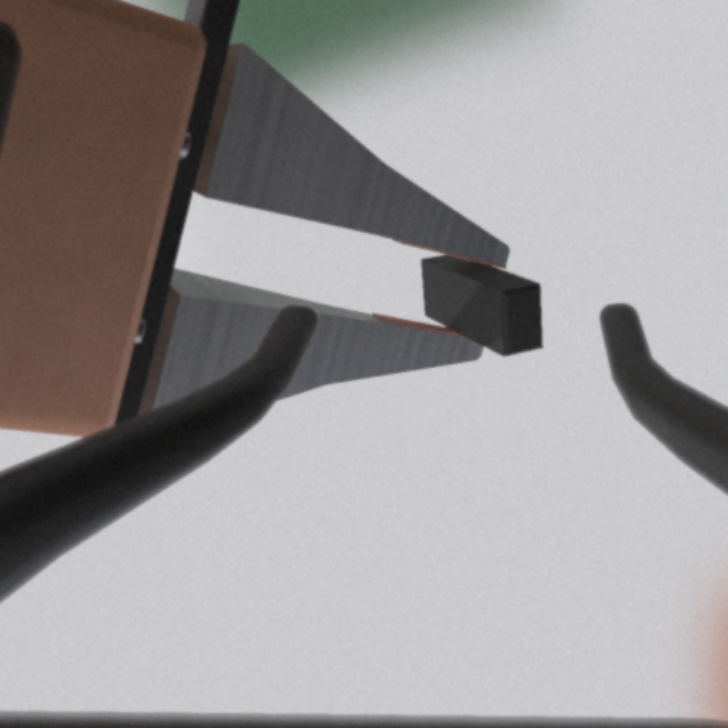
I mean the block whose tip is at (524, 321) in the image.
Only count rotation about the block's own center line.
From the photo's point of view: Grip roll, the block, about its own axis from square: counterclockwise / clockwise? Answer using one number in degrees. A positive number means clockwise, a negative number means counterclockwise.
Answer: -21
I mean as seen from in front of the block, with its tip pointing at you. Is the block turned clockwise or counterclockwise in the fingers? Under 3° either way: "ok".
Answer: counterclockwise
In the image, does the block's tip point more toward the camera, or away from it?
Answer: toward
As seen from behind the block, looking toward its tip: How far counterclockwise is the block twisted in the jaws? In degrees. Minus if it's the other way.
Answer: -21
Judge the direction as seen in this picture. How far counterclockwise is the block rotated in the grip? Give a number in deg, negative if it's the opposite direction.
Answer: 21
